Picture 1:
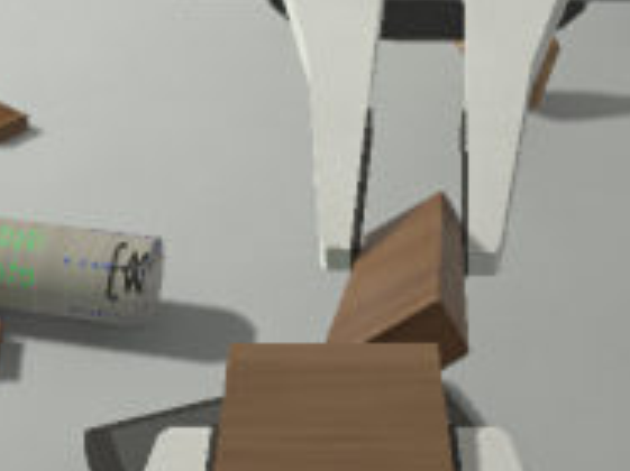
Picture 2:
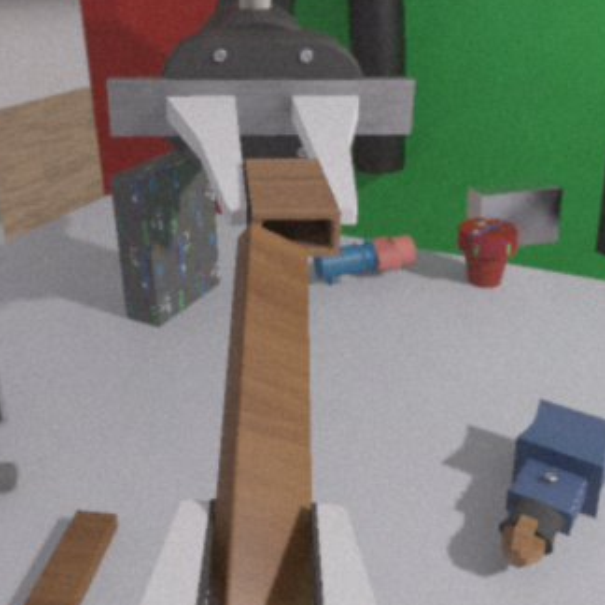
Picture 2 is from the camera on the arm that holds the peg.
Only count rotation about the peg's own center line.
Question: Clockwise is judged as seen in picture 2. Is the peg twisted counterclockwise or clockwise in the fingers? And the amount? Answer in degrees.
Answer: Clockwise, 32°
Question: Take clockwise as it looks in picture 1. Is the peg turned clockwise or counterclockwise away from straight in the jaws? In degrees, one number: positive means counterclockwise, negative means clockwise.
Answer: +32
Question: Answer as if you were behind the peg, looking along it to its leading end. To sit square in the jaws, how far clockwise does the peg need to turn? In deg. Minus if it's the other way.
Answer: -32
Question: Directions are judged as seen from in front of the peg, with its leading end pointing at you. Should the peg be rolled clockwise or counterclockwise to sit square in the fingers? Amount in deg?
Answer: Clockwise, 32°
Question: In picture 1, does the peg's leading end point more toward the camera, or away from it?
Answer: Toward
